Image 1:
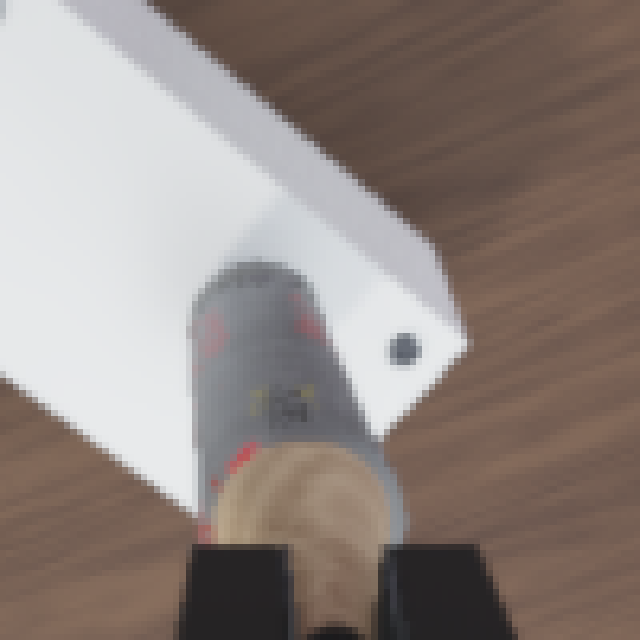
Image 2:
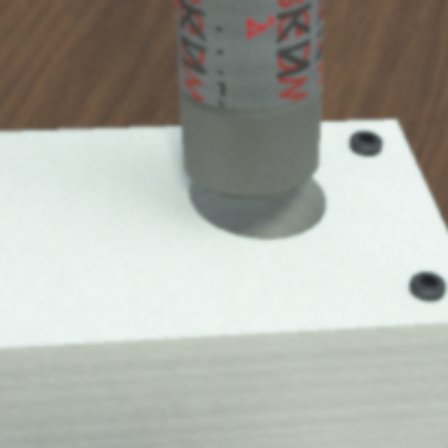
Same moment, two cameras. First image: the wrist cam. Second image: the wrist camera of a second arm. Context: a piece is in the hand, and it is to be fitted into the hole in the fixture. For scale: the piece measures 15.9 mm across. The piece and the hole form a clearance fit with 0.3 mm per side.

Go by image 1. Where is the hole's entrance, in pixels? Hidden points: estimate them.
(257,327)

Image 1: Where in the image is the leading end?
(254,329)

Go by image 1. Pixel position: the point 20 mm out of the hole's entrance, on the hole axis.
(263,393)

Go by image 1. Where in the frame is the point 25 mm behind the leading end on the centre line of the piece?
(265,376)

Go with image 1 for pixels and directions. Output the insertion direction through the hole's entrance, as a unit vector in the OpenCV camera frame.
[0.00, -0.55, 0.84]

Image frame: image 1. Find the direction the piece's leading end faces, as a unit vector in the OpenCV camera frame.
[-0.01, -0.40, 0.92]

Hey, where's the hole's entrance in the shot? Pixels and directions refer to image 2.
(258,196)

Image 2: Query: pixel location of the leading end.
(251,169)

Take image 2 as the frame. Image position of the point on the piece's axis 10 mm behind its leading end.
(250,87)

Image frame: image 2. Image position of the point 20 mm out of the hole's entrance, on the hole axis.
(279,41)

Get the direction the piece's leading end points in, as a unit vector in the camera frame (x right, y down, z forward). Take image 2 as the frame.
[0.03, 0.73, 0.69]

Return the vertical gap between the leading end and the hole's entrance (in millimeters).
3.4

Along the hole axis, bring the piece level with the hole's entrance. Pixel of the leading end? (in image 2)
(248,194)

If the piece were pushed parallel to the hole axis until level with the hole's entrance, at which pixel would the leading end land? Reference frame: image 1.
(253,318)

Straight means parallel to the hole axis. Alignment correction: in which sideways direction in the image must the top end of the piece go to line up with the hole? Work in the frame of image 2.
Right

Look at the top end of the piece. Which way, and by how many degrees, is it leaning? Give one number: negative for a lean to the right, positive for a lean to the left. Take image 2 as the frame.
+8°

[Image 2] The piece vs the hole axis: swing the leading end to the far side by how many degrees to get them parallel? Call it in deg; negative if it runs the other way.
6

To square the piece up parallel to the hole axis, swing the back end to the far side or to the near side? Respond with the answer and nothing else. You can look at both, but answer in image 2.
near side

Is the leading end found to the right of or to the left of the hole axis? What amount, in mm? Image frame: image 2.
1.2 mm left

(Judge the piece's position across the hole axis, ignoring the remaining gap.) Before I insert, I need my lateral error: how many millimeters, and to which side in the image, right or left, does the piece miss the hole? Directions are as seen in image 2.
1.2 mm, left

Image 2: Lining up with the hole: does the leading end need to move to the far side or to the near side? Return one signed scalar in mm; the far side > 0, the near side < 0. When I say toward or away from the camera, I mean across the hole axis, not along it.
-0.2

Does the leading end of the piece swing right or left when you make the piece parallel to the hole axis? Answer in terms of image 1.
right

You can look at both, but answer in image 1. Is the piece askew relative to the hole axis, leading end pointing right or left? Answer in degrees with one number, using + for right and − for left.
-2
